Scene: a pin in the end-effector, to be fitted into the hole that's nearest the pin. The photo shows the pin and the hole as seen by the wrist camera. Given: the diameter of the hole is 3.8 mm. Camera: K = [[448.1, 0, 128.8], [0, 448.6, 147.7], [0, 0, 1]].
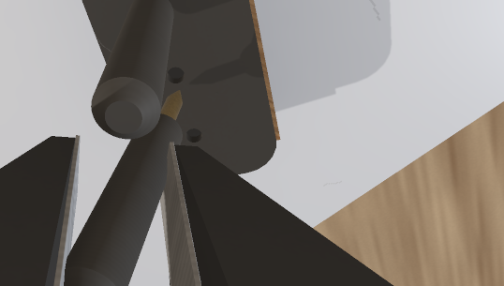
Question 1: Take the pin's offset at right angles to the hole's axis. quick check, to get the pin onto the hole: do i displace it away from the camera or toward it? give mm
toward the camera, 2.5 mm
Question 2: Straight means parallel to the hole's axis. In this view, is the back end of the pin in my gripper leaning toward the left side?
Yes
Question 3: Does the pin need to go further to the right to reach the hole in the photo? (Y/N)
N
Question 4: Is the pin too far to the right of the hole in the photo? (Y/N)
Y
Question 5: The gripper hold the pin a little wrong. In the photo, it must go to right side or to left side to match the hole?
Left side
